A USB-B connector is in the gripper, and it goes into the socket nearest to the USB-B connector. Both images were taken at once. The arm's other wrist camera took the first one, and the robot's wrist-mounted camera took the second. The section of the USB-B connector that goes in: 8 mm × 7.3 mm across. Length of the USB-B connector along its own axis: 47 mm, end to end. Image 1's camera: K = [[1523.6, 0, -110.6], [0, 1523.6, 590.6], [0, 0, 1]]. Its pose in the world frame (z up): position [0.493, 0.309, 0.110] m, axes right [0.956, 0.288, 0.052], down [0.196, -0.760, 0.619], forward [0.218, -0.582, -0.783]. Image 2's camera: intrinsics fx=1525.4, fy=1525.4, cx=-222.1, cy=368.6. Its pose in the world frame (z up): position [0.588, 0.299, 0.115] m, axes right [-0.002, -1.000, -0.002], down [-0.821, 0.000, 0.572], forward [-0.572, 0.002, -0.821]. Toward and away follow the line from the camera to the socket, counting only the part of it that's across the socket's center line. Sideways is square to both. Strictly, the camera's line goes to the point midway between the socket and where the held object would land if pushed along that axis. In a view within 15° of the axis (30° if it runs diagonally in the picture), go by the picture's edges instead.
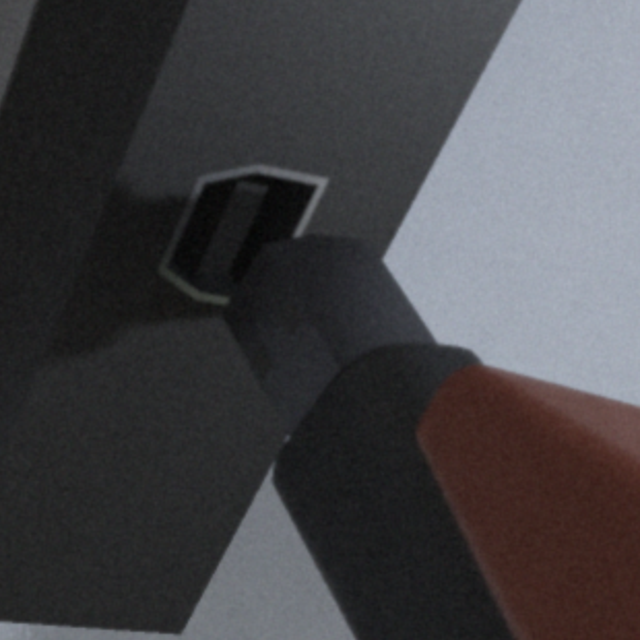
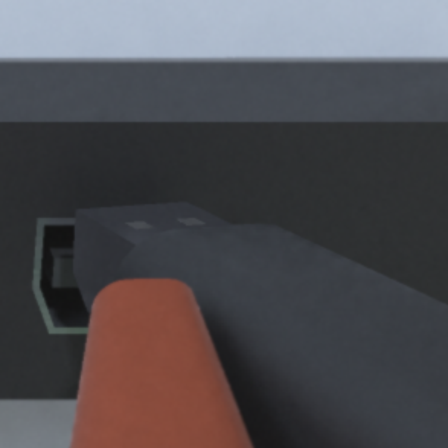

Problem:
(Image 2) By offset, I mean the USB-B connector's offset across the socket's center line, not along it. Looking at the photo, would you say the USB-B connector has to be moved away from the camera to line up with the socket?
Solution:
Yes
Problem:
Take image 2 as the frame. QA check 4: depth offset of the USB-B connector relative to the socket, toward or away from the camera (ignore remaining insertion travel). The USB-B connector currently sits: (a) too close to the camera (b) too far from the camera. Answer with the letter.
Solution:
a
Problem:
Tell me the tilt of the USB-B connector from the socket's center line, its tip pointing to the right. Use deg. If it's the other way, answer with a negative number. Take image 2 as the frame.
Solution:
-12
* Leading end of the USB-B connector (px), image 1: [287, 282]
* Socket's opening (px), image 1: [237, 235]
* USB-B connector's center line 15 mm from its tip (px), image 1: [392, 456]
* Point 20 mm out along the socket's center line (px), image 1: [386, 411]
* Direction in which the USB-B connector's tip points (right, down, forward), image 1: [-0.25, -0.78, 0.57]
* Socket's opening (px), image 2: [99, 276]
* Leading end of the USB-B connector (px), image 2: [127, 256]
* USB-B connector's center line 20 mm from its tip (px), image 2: [268, 343]
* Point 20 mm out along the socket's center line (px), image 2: [163, 392]
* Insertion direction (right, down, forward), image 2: [0.00, -0.40, 0.92]
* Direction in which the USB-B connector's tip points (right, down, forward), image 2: [-0.19, -0.32, 0.93]
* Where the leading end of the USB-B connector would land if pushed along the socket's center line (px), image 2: [117, 241]
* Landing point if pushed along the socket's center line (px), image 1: [265, 256]
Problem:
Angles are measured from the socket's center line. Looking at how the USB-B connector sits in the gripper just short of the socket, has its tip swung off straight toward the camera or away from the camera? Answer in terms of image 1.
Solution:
Its tip has swung 10° toward the camera.
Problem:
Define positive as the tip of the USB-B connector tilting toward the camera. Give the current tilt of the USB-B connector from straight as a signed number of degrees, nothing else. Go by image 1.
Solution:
10
